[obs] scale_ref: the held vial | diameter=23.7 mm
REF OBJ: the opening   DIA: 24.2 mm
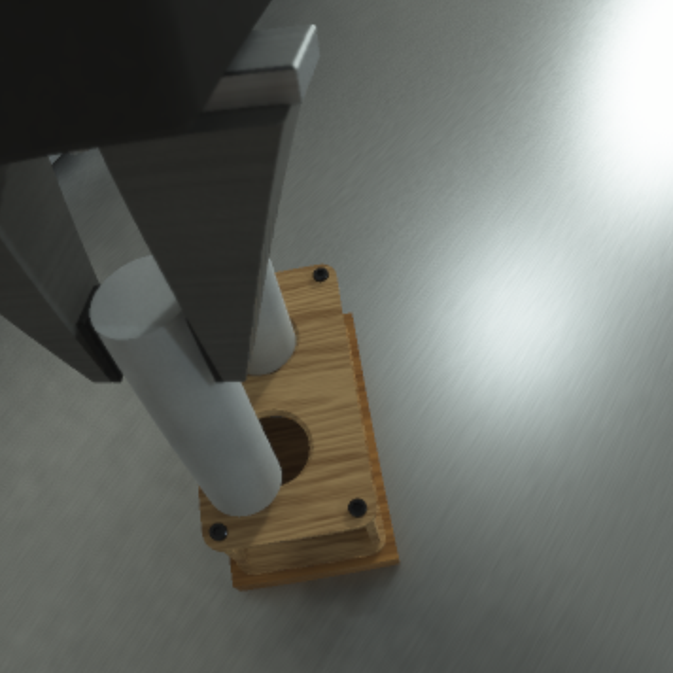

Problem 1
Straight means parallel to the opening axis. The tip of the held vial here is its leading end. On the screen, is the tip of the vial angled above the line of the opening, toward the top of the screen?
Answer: No
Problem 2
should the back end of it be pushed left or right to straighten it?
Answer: right
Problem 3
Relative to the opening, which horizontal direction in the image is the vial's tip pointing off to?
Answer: Right
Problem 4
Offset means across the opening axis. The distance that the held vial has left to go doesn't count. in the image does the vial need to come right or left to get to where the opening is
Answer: right
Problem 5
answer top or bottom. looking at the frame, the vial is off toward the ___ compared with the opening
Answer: bottom
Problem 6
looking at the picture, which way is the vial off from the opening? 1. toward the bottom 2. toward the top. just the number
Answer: 1
